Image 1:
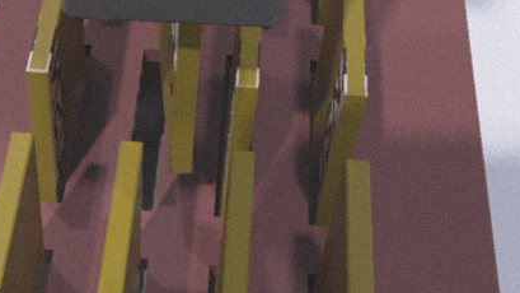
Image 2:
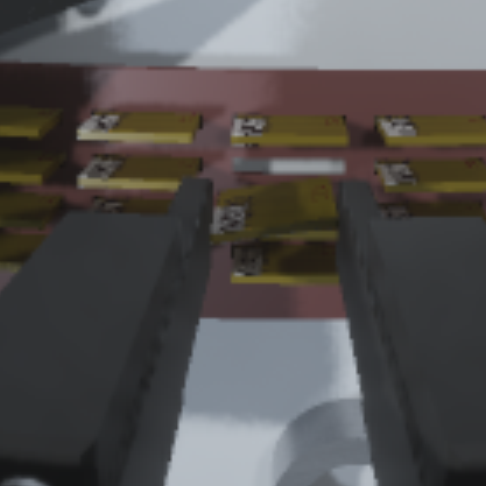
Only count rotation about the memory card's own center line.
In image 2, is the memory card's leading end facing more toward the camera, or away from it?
Away
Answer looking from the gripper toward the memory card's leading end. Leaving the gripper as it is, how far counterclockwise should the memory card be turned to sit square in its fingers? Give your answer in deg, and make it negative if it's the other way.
-9
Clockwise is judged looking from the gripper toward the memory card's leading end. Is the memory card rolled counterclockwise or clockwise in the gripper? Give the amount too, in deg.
9° counterclockwise
